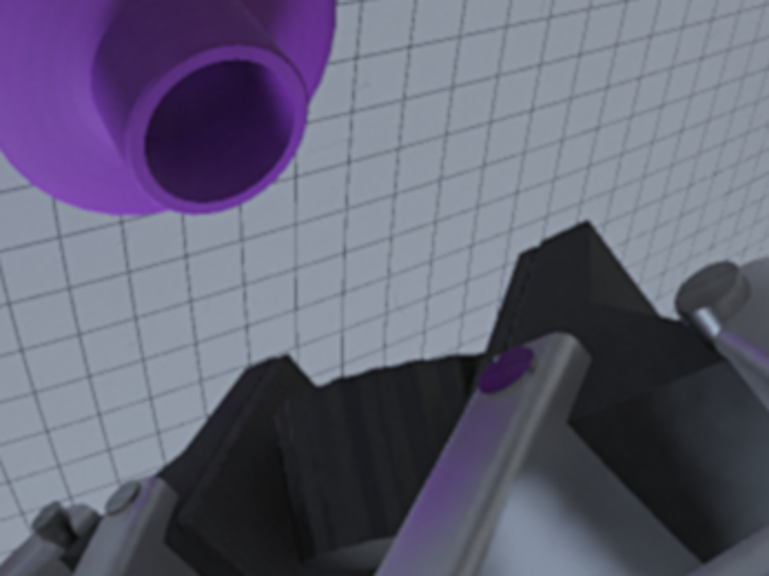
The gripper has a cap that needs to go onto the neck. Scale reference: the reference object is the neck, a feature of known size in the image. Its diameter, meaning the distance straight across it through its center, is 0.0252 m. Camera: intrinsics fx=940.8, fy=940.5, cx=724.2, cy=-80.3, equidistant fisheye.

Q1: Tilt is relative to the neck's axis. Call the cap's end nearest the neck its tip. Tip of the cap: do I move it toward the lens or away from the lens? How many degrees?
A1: Away from the lens, 12.9°

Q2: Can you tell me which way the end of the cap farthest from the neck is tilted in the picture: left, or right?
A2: Left

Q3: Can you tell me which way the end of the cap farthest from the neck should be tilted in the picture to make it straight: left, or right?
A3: Right

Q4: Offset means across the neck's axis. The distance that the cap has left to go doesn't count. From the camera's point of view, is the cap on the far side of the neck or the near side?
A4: The far side
